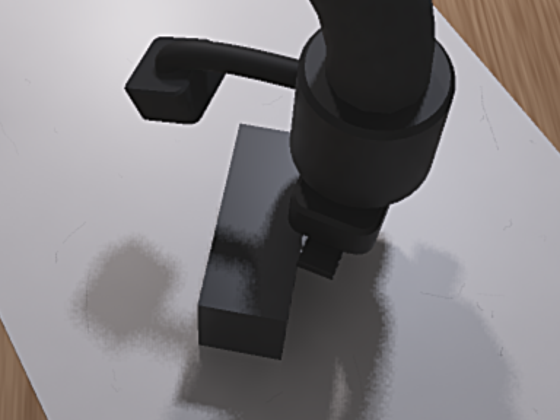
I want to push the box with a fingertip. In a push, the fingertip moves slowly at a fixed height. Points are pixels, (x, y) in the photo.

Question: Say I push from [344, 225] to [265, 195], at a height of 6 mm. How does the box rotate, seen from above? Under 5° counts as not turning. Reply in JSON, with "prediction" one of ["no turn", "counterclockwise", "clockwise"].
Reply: {"prediction": "counterclockwise"}

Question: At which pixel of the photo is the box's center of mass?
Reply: [259, 239]

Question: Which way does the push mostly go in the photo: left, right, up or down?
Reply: left
